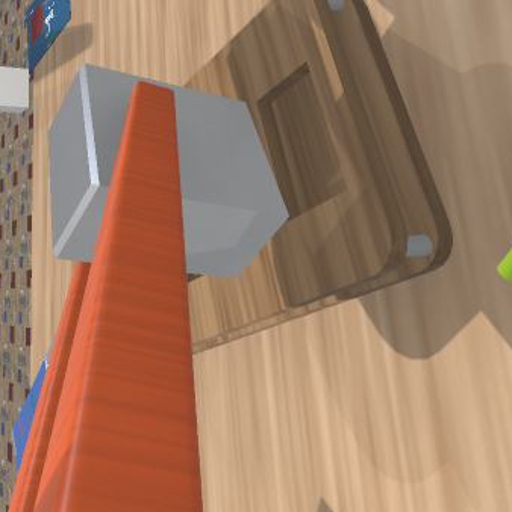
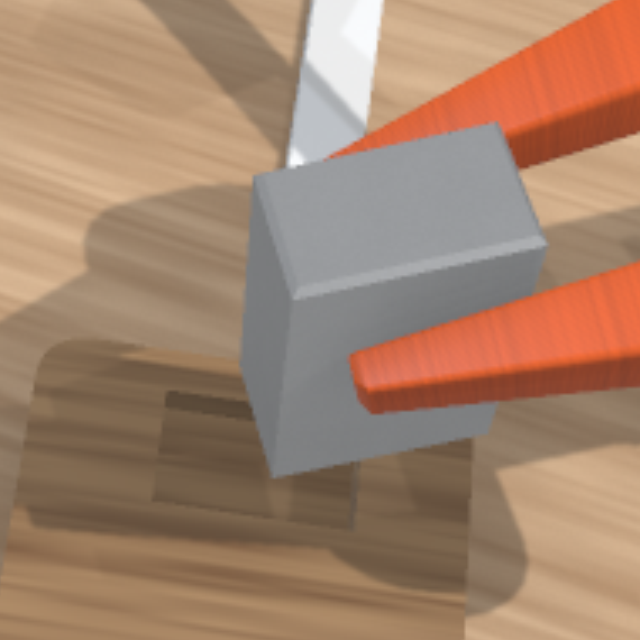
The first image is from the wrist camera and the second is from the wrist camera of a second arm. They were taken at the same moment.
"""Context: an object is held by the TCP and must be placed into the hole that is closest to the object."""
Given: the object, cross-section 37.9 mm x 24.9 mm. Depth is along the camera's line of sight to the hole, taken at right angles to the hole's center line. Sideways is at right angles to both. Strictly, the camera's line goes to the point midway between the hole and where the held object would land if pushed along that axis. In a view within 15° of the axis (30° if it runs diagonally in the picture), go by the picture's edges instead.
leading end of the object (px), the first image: [245, 186]
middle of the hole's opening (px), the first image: [297, 141]
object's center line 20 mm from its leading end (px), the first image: [177, 174]
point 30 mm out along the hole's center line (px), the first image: [209, 136]
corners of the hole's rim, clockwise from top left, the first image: [256, 101], [306, 60], [346, 190], [287, 221]
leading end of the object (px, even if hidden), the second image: [360, 403]
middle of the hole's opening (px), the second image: [259, 459]
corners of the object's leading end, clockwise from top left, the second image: [247, 373], [441, 332], [477, 433], [276, 475]
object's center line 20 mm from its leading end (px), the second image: [374, 329]
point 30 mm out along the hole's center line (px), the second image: [294, 361]
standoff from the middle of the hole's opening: 22 mm
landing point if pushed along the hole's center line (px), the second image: [329, 471]
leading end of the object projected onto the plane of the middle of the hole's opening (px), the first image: [309, 187]
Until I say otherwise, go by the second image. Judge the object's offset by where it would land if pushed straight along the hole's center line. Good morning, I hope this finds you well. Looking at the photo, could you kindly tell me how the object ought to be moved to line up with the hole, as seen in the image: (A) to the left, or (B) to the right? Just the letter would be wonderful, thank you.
A
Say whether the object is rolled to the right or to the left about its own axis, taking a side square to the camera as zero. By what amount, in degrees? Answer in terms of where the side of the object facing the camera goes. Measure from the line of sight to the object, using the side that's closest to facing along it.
23.3 degrees right
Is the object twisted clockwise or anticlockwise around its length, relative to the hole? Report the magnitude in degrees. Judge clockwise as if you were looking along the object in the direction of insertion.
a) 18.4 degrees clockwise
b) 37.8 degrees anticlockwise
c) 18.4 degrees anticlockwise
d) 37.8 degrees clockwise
c
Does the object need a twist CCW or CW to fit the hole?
It needs an 18.4° twist CW.
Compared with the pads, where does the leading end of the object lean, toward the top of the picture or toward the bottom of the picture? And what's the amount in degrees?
8.2 degrees down
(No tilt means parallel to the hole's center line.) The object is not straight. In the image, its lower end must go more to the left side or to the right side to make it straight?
left
